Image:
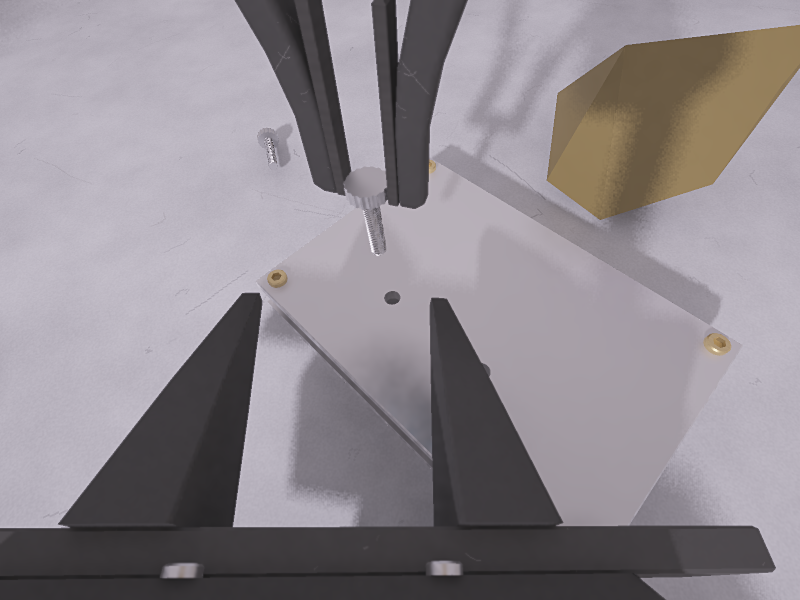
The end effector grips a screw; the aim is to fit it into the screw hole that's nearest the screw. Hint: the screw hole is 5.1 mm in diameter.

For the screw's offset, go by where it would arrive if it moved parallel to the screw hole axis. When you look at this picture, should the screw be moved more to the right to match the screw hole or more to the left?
right

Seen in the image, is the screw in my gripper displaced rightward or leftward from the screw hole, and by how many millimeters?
Leftward, 1.9 mm

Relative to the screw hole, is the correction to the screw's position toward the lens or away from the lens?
Away from the lens

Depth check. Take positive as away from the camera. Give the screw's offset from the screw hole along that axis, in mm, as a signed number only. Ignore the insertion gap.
-3.7
